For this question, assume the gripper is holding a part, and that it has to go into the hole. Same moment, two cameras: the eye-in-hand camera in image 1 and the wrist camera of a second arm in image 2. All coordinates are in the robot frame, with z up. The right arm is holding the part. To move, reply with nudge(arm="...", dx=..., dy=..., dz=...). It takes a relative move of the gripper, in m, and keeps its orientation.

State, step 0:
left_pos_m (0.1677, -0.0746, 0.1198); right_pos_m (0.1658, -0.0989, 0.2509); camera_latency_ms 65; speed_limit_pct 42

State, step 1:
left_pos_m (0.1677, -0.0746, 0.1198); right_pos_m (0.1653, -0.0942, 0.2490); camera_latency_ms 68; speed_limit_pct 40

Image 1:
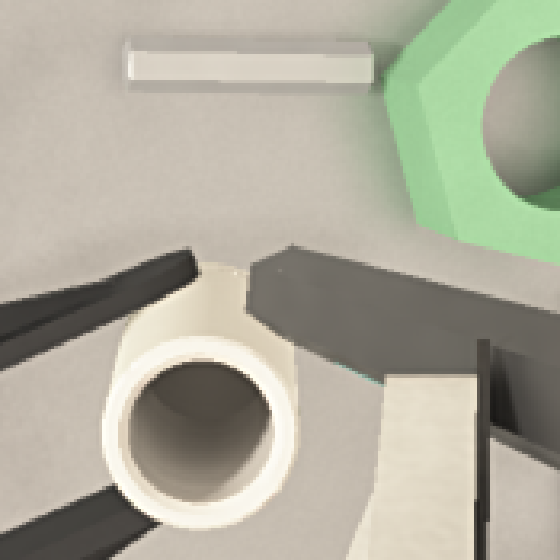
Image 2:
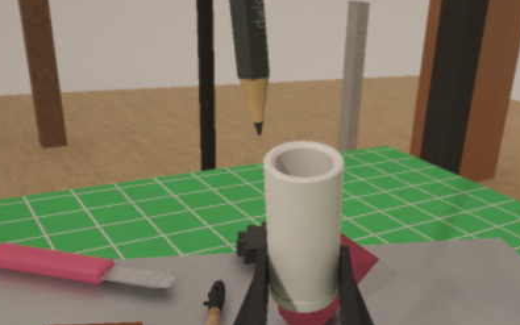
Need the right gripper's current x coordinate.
0.1653 m
